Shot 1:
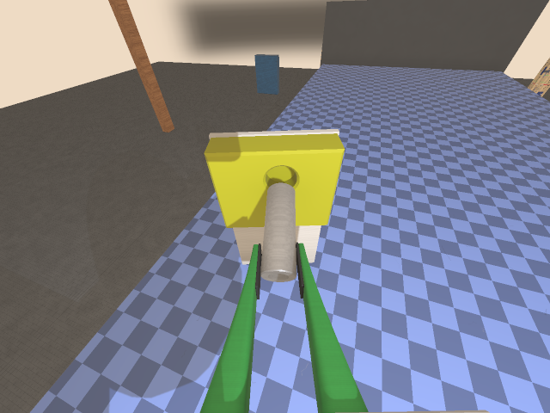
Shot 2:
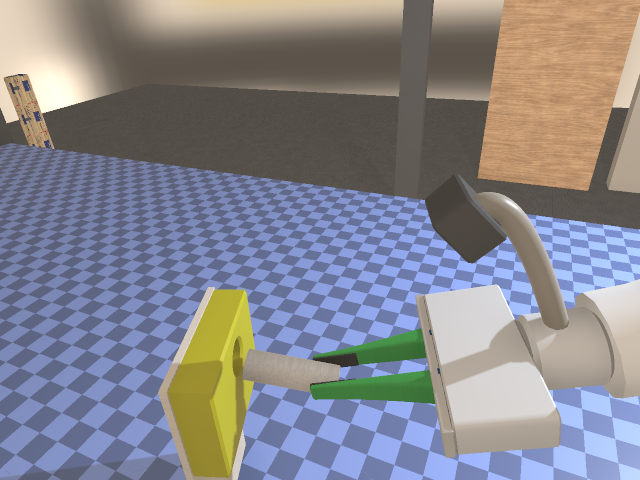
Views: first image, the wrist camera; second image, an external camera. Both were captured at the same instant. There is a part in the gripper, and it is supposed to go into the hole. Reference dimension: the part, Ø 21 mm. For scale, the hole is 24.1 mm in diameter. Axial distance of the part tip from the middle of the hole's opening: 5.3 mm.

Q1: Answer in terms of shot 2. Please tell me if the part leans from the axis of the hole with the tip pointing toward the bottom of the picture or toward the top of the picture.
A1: Up

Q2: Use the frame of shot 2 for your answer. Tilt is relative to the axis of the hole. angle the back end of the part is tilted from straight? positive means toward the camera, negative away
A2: -4°

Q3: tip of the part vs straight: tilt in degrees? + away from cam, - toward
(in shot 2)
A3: -4°

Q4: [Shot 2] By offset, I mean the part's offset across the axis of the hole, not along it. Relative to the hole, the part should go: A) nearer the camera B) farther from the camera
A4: A
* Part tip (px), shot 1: (281, 192)
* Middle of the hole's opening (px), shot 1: (281, 180)
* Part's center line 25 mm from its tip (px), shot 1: (280, 220)
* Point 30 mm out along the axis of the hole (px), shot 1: (282, 209)
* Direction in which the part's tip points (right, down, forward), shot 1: [0.04, -0.81, 0.59]
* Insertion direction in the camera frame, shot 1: [-0.01, -0.70, 0.71]
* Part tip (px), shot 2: (246, 364)
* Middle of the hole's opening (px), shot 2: (238, 356)
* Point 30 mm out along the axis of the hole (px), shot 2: (281, 357)
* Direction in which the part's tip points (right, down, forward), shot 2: [-0.98, -0.17, 0.05]
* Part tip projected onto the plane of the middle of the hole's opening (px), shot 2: (239, 363)
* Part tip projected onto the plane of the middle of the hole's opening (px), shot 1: (281, 187)
